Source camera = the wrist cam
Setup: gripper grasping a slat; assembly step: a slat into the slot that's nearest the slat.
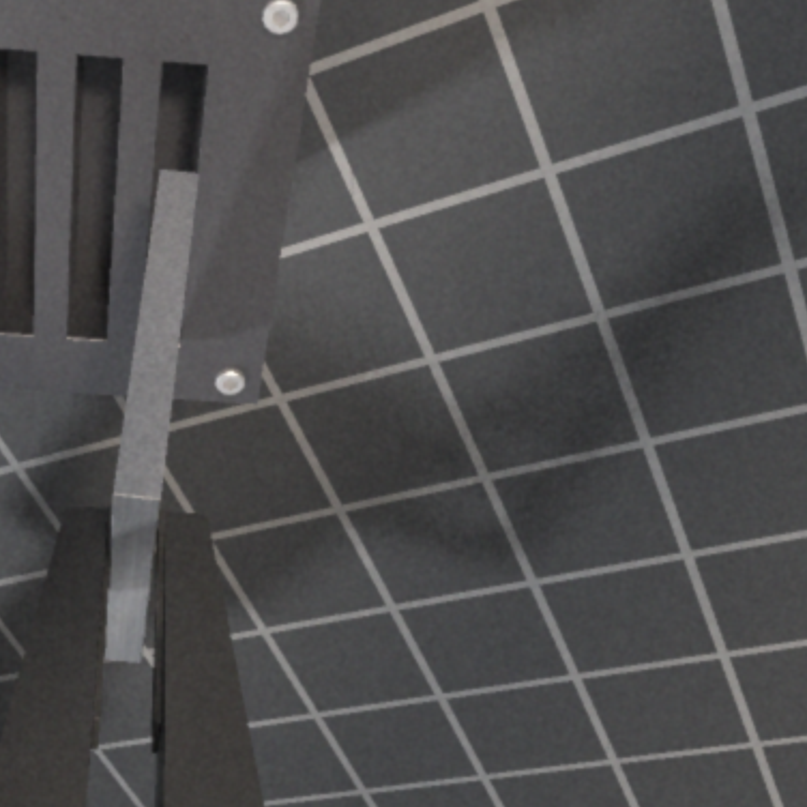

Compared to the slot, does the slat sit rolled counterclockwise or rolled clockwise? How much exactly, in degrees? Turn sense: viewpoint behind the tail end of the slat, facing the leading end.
0°

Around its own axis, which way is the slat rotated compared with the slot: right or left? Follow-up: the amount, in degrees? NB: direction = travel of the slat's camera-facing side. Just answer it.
0°

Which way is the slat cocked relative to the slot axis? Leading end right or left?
Right

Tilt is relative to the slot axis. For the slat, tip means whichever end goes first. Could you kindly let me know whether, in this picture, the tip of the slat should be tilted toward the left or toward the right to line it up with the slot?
The tip should be tilted toward the left.

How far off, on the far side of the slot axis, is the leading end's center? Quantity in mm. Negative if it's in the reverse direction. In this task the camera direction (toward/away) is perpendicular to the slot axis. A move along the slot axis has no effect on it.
4

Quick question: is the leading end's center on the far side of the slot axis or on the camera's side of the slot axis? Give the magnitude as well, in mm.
Far side, 4 mm

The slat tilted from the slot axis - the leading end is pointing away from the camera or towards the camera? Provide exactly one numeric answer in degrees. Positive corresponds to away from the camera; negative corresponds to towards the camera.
-17

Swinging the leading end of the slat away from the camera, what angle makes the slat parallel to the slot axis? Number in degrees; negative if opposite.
17

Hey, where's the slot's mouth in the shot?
(171, 215)

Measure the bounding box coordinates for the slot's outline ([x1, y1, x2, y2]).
[140, 62, 208, 345]

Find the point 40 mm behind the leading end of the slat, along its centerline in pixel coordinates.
(137, 523)

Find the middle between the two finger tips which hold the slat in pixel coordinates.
(135, 522)

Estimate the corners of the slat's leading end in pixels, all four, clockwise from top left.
(160, 168), (199, 172), (174, 377), (144, 373)

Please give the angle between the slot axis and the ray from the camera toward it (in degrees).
32°

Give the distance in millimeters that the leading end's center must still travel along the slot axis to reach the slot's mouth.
13 mm

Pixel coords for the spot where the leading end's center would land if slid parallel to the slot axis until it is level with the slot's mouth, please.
(169, 236)

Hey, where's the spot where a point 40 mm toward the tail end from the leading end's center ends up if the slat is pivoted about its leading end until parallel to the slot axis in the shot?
(165, 470)

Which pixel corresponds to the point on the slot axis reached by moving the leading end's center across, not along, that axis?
(171, 262)
